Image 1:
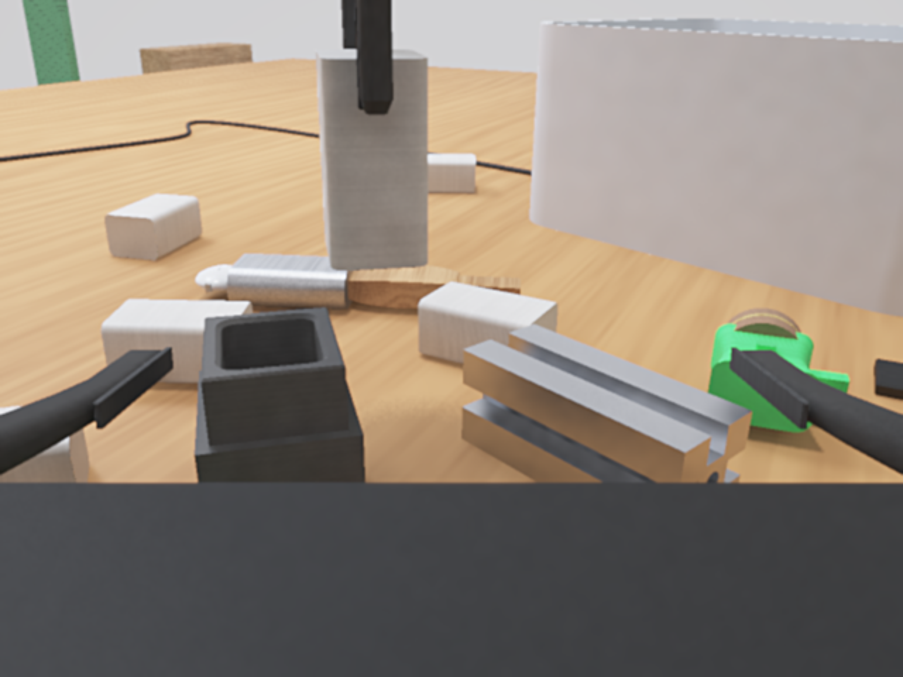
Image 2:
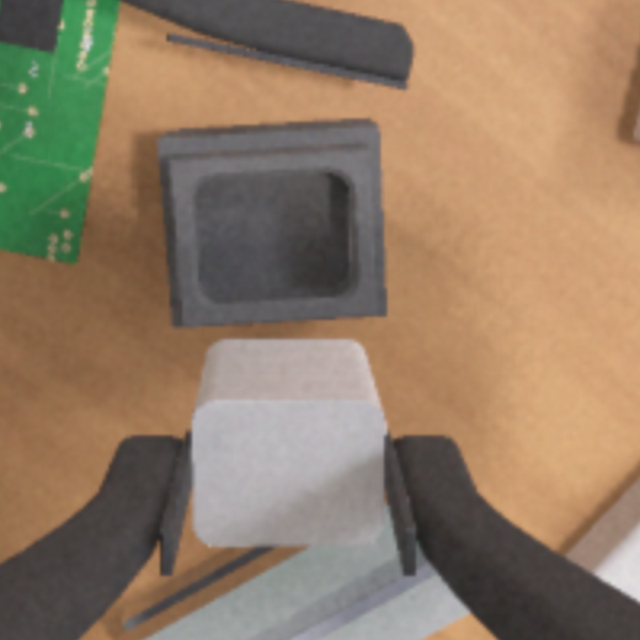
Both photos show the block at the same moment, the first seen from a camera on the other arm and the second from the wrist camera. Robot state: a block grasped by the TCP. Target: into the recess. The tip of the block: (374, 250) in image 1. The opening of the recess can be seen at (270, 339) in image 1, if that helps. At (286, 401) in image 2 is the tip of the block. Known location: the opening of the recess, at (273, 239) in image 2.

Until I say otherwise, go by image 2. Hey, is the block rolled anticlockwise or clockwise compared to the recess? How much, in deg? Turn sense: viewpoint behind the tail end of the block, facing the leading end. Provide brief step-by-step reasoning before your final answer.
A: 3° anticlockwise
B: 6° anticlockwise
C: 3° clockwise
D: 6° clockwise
Across its leading end, its midline runs from (206, 401) to (365, 400)
Matched to the recess, that would run from (206, 405) to (365, 396)
So it's rolled about 3° clockwise
So: C
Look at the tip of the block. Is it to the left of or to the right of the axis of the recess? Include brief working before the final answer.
Leading end at (286, 401), recess at (273, 239)
Gap along the axis ≈ 13.2 mm
Pushed straight in, it lands at (285, 375)
Its miss has a component of 11.7 px to the right
Scale that way ≈ 8.12 px/mm
Offset = 11.7 / 8.12 = 1.4 mm
So: right
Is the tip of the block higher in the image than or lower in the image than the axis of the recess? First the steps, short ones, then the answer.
Leading end at (286, 401), recess at (273, 239)
Gap along the axis ≈ 13.2 mm
Pushed straight in, it lands at (285, 375)
Its miss has a component of 135.6 px toward the bottom of the picture
Scale that way ≈ 8.02 px/mm
Offset = 135.6 / 8.02 = 16.9 mm
So: lower
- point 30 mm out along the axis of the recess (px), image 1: (254, 146)
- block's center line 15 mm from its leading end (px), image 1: (372, 154)
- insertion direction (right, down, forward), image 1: [-0.01, 0.92, 0.40]
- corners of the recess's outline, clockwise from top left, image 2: (191, 181), (348, 172), (354, 297), (200, 306)
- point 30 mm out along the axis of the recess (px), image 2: (272, 278)
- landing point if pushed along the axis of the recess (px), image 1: (376, 328)
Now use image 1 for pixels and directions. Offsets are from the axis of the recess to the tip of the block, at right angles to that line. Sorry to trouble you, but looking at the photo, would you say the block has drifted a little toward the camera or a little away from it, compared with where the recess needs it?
away
